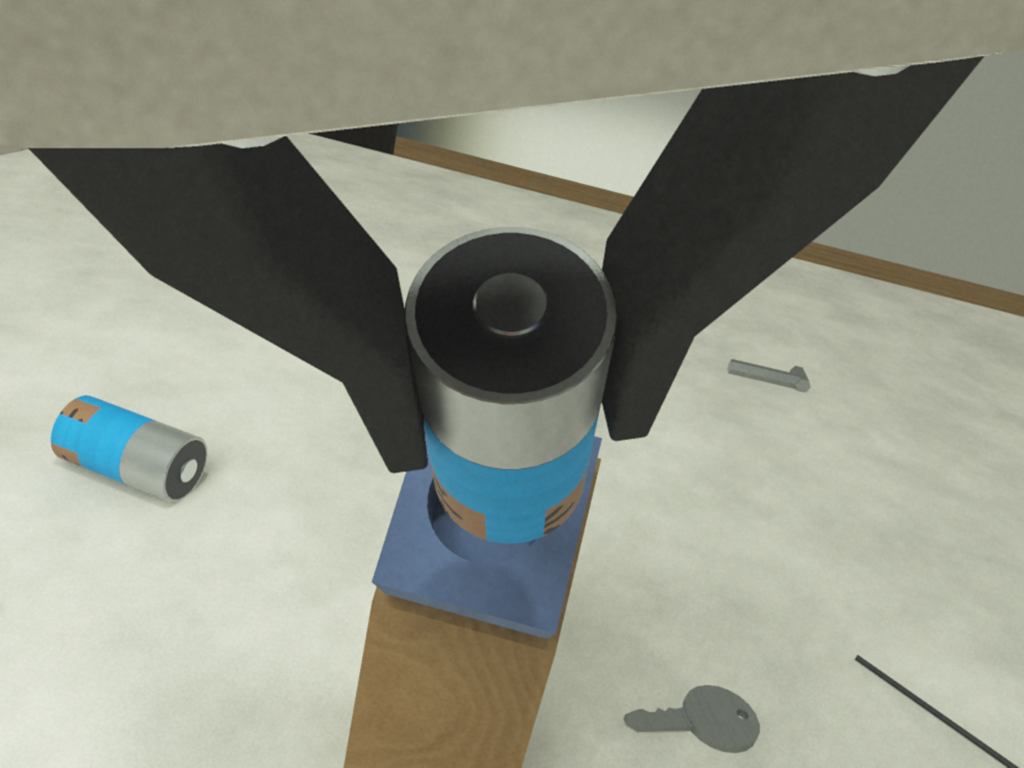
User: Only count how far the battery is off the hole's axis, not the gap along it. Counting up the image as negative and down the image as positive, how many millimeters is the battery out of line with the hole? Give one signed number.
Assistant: +2.9 mm
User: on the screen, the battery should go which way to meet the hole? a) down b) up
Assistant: b
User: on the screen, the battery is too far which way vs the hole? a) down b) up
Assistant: a
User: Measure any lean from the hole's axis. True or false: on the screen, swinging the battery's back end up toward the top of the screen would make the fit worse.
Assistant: True
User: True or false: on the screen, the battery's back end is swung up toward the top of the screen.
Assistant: True
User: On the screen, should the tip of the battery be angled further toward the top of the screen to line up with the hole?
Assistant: Yes
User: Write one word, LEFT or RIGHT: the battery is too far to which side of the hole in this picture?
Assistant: RIGHT
